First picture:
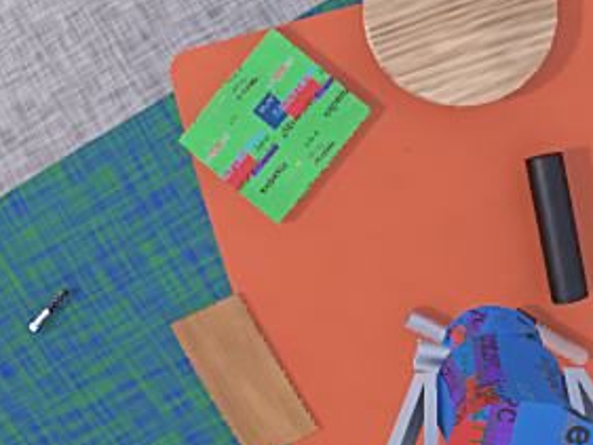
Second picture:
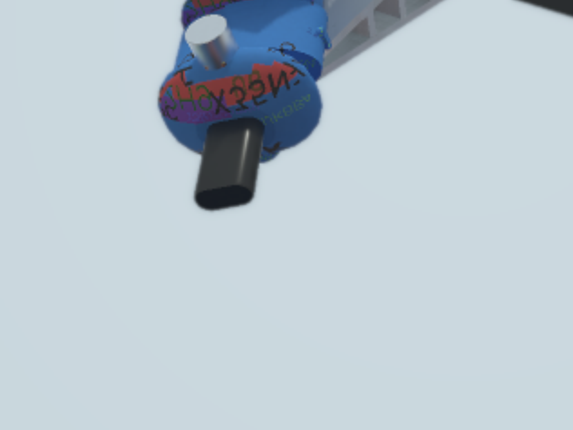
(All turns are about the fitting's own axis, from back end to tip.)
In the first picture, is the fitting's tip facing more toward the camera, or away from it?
away
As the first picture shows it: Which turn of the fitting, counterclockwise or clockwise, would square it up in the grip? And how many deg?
11° counterclockwise
